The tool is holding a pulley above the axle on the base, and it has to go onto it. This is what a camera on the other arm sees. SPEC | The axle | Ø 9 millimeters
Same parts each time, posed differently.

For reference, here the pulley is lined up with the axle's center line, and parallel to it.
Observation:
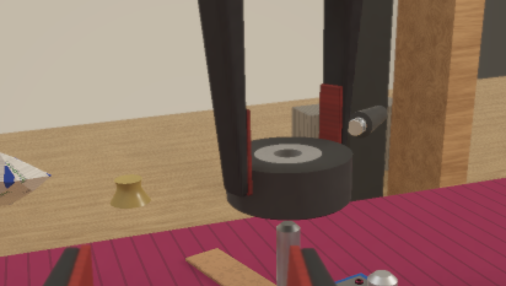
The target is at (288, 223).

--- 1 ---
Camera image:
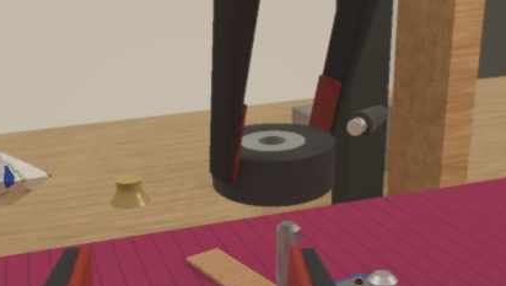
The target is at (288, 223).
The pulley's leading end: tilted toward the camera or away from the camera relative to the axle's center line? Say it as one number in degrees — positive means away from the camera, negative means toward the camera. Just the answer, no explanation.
2.3
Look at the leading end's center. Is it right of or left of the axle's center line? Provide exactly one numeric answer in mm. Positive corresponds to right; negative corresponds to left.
-5.7
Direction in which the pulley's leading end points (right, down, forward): [0.06, 0.92, 0.38]

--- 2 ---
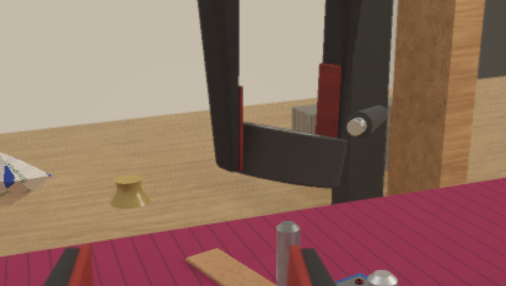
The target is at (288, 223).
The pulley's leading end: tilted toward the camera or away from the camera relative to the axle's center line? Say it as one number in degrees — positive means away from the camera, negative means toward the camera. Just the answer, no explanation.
-13.1
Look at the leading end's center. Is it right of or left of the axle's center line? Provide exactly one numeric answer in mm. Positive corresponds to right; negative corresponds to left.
-3.8
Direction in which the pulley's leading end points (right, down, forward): [-0.17, 0.97, 0.15]

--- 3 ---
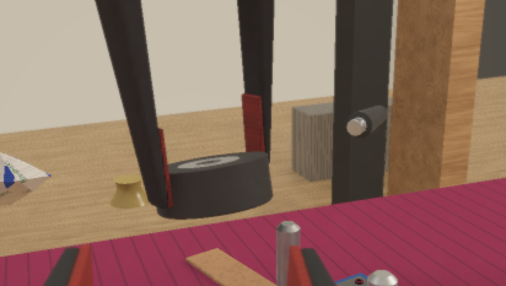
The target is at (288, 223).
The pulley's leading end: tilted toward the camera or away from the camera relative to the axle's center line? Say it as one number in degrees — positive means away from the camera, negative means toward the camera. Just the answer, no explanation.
-10.4
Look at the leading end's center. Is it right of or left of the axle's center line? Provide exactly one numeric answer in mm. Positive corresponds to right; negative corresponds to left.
-27.6
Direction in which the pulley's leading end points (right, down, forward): [0.15, 0.97, 0.16]

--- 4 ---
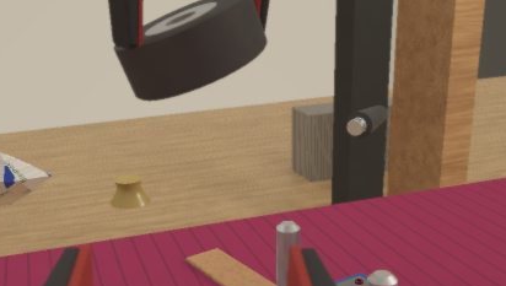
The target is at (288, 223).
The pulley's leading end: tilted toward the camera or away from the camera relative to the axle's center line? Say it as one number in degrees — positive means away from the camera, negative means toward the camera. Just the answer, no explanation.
6.2
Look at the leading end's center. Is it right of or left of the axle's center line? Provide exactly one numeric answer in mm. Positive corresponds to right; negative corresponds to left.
-28.6
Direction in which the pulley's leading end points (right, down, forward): [0.38, 0.84, 0.39]
